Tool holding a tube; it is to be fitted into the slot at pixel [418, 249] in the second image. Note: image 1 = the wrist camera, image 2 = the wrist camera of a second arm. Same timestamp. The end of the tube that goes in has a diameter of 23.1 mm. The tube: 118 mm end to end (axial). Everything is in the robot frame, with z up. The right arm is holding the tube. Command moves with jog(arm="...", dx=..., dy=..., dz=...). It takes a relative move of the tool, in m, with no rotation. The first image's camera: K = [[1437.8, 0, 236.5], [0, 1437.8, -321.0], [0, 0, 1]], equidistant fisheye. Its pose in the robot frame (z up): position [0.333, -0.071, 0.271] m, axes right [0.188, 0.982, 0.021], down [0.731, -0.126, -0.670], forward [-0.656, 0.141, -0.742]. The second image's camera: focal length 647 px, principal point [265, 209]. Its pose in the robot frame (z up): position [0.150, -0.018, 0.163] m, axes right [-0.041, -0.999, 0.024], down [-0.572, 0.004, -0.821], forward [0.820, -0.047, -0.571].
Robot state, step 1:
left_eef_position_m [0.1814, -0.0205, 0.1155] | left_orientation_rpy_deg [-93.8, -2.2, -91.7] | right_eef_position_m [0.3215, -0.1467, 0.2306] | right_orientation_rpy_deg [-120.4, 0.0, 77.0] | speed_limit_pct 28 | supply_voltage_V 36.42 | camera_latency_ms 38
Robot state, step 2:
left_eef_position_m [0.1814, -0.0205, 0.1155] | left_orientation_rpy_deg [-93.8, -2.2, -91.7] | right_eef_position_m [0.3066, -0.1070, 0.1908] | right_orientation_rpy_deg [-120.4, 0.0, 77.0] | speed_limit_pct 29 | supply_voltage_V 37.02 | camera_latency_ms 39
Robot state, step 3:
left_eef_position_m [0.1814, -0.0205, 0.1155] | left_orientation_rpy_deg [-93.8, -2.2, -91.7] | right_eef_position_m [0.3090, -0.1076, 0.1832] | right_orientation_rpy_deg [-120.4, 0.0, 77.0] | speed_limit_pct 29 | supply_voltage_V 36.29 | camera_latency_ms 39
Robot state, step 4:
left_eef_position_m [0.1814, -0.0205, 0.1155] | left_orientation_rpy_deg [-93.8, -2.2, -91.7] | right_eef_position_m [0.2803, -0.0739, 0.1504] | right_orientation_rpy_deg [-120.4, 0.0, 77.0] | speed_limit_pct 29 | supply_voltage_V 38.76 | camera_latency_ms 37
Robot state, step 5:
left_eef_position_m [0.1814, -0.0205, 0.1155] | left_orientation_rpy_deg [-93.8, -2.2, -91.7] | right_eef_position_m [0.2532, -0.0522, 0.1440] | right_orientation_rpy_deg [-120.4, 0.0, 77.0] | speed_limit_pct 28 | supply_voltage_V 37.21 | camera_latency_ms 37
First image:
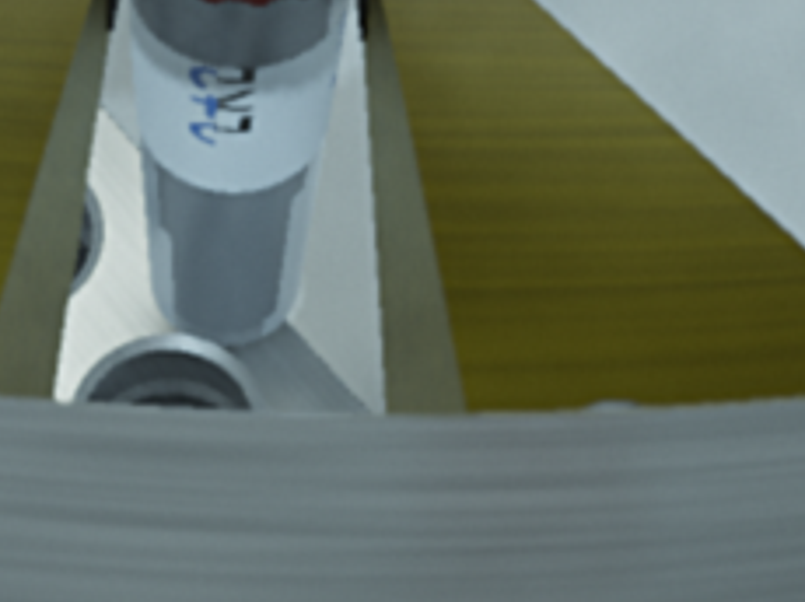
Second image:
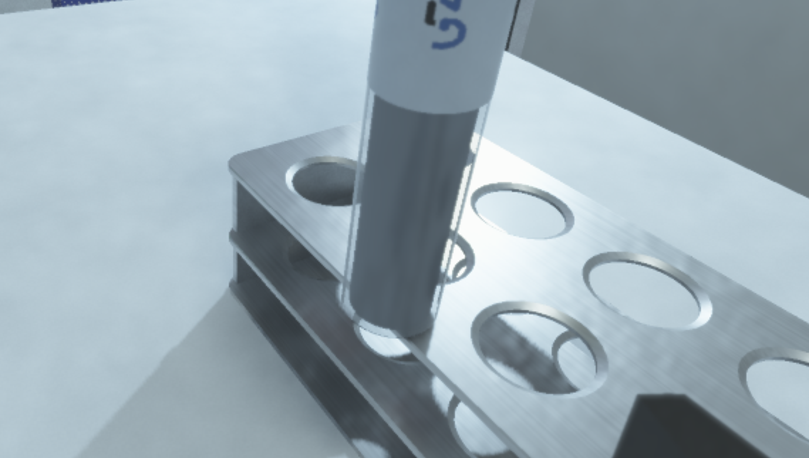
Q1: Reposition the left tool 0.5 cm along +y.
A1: jog(arm="left", dx=0.0000, dy=0.0050, dz=0.0000)

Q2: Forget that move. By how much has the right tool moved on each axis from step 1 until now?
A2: [-0.0683, 0.0945, -0.0866]

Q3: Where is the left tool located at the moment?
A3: [0.1814, -0.0205, 0.1155]

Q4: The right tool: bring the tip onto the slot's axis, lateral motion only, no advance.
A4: jog(arm="right", dx=0.0220, dy=-0.0127, dz=0.0000)
